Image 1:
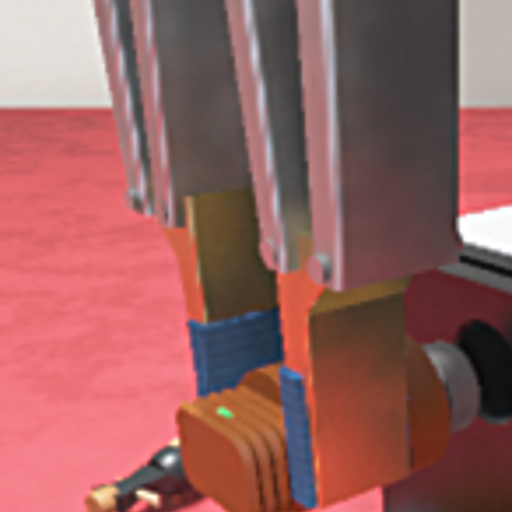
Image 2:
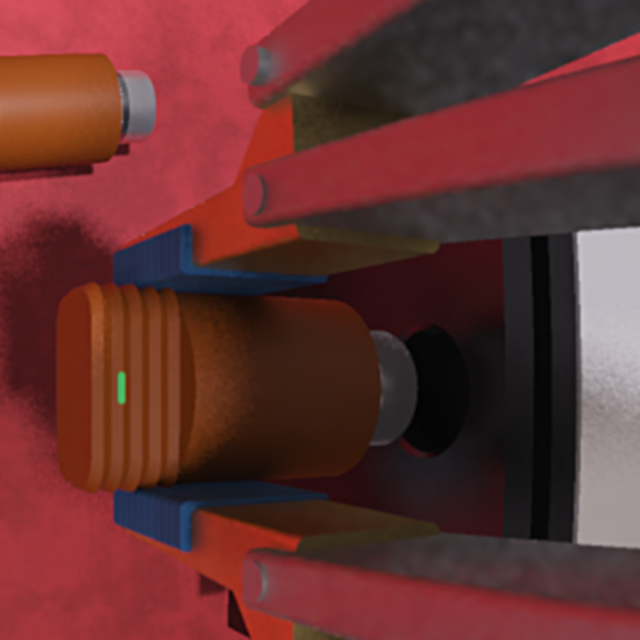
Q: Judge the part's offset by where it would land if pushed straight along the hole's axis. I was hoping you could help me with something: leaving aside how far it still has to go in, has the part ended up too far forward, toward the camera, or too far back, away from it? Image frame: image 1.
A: back

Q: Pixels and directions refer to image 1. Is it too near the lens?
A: No

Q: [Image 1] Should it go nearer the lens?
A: Yes
